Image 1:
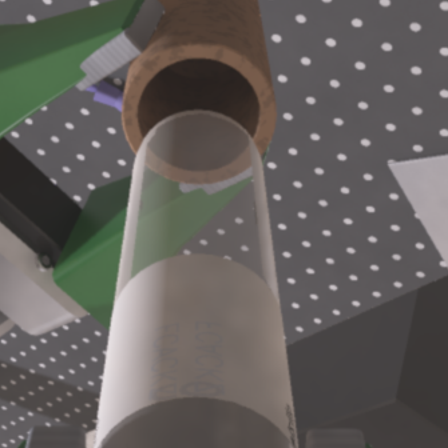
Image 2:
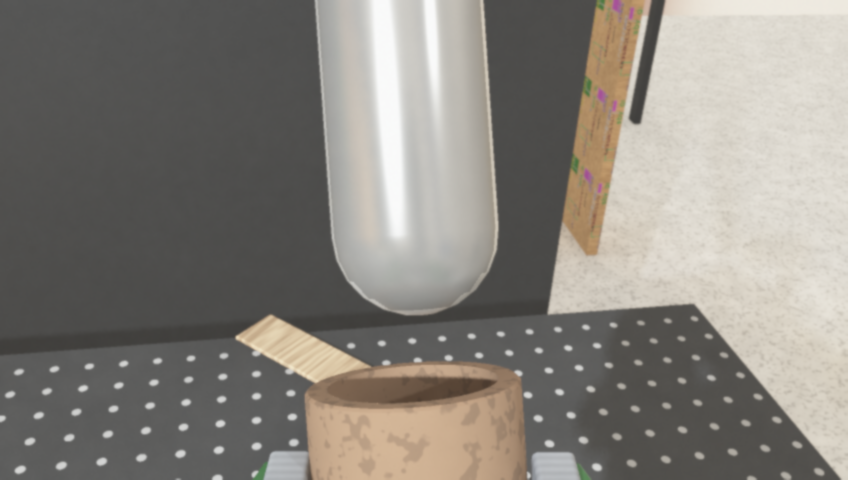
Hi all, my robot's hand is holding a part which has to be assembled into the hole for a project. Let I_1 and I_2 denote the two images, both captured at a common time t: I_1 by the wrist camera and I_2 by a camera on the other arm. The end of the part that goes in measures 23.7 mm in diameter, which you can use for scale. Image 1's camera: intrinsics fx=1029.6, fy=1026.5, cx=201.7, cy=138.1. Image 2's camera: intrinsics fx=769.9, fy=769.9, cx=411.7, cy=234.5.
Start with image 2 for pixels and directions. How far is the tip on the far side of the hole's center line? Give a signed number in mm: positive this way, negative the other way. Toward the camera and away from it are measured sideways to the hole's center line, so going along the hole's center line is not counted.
-1.7
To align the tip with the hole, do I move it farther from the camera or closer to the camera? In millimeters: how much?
farther, 1.7 mm
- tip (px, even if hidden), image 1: (198, 148)
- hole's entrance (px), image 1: (199, 116)
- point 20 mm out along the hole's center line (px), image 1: (198, 157)
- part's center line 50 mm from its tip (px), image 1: (197, 286)
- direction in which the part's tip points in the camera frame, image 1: [0.00, -0.40, 0.92]
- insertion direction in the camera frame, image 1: [0.00, -0.40, 0.91]
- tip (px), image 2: (420, 312)
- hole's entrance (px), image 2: (412, 382)
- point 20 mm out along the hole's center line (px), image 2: (403, 245)
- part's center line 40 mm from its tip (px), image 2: (401, 32)
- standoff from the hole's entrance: 10.2 mm
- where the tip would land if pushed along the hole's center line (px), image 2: (425, 383)
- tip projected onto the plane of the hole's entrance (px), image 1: (198, 127)
